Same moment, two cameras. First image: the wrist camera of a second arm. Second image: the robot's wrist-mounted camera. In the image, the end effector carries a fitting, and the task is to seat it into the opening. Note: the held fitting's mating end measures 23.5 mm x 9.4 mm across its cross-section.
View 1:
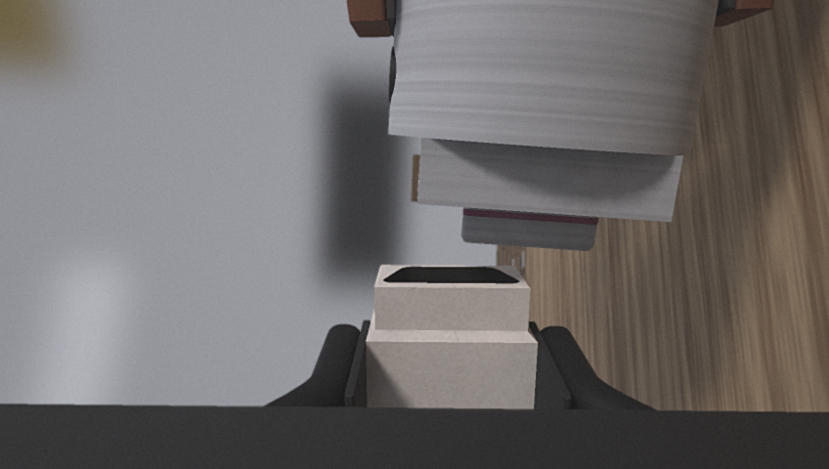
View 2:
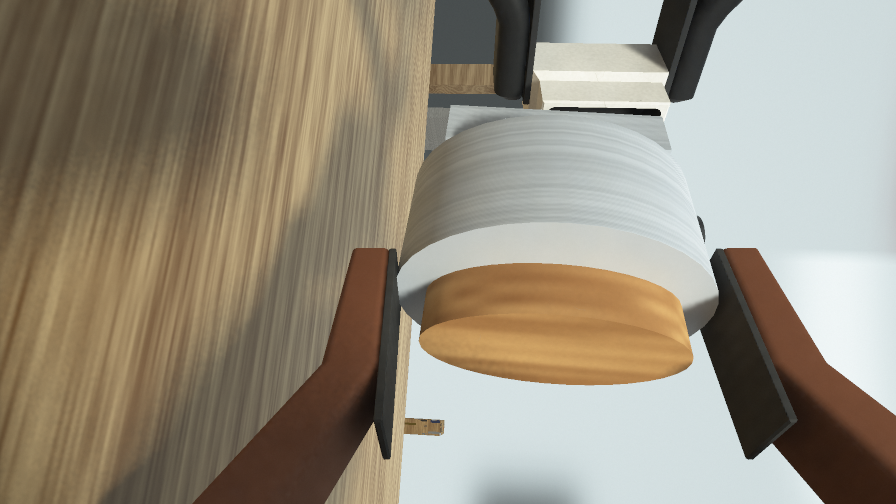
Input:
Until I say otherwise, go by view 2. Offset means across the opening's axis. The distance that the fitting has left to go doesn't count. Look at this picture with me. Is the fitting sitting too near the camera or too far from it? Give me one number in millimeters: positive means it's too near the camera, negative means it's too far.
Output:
+5.6 mm

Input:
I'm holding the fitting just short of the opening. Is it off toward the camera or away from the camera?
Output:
It's off toward the camera.

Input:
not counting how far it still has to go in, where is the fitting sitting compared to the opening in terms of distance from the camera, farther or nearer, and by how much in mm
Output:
nearer, 5.6 mm

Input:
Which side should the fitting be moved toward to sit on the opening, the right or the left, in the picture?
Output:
right

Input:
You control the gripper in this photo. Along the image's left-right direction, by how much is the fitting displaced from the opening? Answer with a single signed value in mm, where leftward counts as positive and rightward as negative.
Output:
+12.0 mm

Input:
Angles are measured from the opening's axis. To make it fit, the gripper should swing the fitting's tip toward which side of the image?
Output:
Left

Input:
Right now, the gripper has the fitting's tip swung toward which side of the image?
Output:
Right

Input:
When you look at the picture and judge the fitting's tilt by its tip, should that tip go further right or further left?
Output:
The tip should go further left.
